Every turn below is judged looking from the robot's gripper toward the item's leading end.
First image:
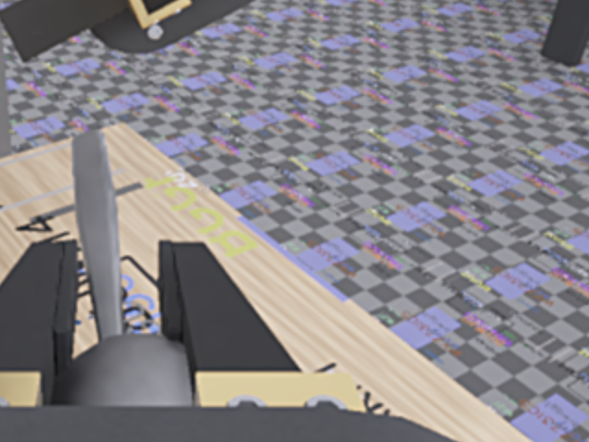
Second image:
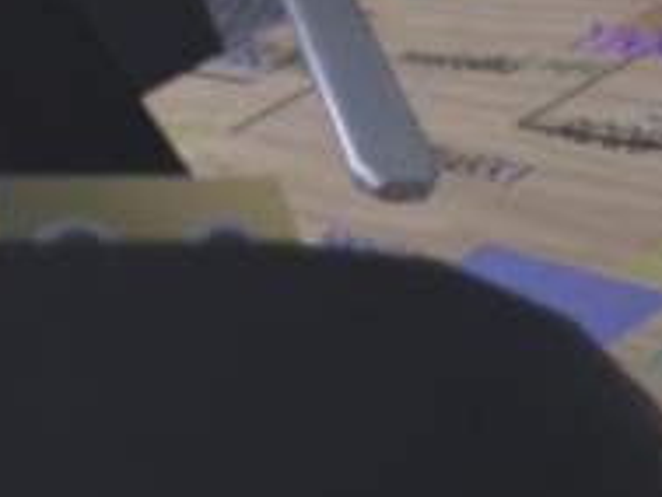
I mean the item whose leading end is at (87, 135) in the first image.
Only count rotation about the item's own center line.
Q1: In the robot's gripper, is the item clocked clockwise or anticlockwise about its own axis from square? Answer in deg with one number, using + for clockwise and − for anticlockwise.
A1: -19
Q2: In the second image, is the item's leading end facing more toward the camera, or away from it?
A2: toward
